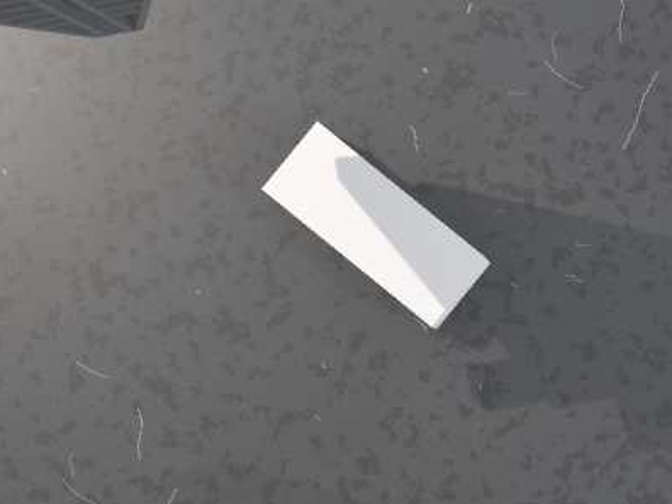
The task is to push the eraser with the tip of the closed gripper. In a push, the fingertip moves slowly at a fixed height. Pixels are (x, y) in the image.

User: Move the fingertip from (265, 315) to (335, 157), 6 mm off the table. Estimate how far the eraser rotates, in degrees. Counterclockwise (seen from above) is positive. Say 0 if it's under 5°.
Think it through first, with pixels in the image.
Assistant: In the image, it goes mostly up.
The center of mass is at (378, 226).
The push's line passes left of the center of mass.
Pushing up, left of the center of mass, turns it clockwise.
Answer: -41
